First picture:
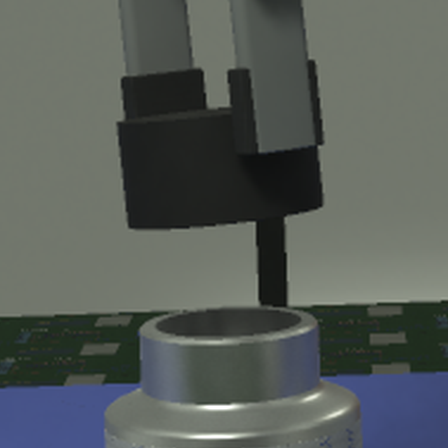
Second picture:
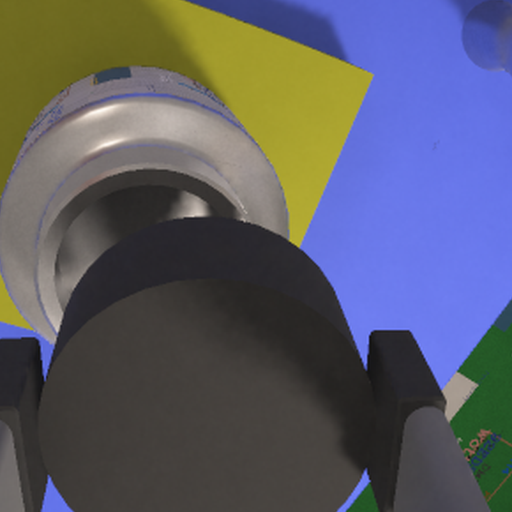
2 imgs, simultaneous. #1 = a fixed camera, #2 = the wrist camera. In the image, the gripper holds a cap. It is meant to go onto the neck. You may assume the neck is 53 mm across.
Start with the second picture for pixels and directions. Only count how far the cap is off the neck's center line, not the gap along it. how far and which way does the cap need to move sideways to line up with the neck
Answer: 8.1 mm left
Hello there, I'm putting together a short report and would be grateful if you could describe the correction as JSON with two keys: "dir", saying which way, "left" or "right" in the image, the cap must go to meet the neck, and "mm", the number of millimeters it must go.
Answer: {"dir": "left", "mm": 8.1}
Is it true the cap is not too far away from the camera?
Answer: No
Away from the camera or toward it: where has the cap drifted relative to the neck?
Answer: Away from it
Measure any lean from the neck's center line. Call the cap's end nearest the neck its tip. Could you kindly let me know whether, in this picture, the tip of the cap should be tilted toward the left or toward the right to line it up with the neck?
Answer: The tip should be tilted toward the left.
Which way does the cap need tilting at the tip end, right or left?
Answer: Left
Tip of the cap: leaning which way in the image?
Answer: Right
